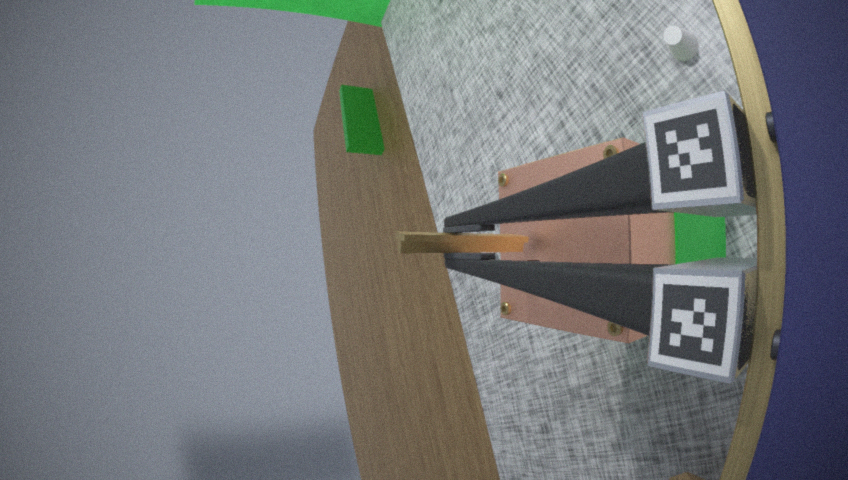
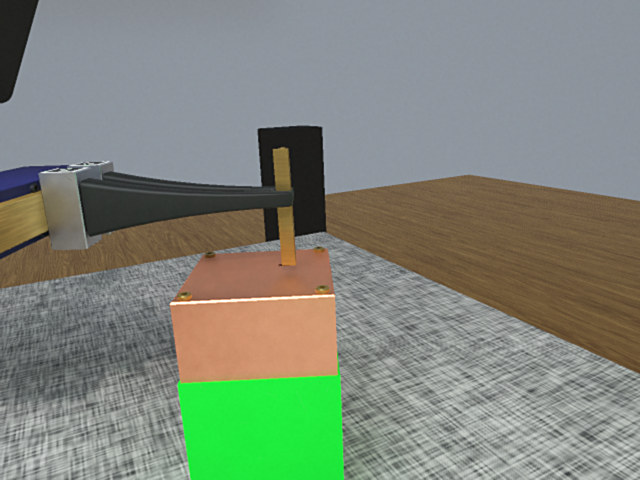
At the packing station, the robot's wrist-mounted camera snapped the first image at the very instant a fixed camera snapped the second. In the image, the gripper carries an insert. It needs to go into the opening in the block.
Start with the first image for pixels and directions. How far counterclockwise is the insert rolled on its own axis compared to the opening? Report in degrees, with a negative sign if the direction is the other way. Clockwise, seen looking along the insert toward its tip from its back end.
-11

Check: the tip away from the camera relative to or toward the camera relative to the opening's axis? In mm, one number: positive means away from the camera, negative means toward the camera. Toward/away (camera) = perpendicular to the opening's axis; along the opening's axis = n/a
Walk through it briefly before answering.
The first image: tip at (522, 243), opening at (533, 269)
The second image: tip at (290, 263), opening at (286, 263)
Let g be the gap along the axis, d the offset away from the first image's camera, and s the offset downward in the first image
s ≈ -11.7 mm
In the first image it looks 4.1 mm out along the axis: 0.72 g + 0.69 d + 0.03 s = 4.1
In the second image it looks 2.1 mm across the axis (right is positive): 1.0 d + 0.03 s = 2.1
Solving: g = 3.8 mm, d = 2.5 mm
Final answer: 2.5
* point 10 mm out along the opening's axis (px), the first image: (516, 270)
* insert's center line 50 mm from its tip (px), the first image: (423, 243)
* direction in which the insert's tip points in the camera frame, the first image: [0.88, 0.01, 0.47]
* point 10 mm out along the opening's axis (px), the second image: (285, 246)
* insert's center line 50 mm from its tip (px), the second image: (283, 168)
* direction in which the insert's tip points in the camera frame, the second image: [0.05, 0.96, 0.28]
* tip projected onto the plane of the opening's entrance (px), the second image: (290, 270)
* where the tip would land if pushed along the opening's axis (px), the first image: (528, 243)
